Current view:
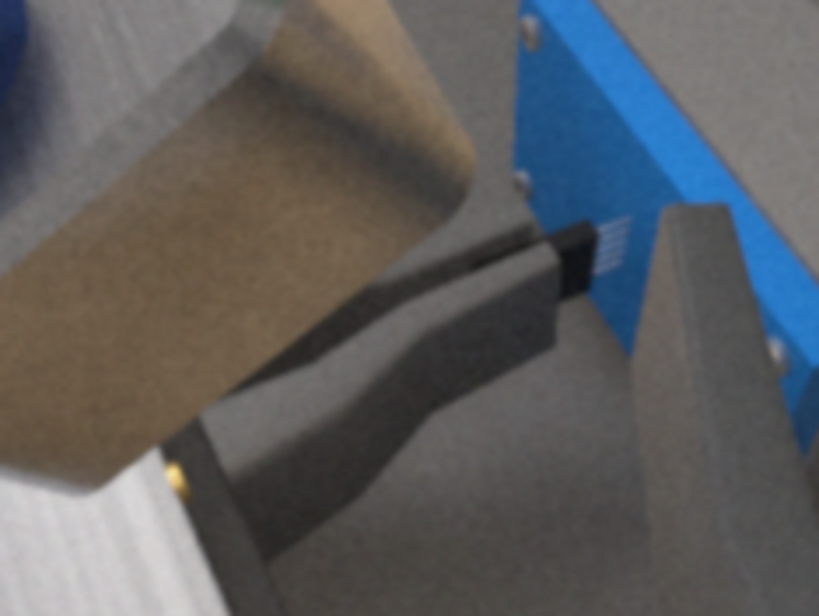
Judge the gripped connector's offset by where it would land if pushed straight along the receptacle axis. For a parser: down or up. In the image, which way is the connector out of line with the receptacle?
up
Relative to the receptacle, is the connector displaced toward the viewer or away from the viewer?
Away from the viewer
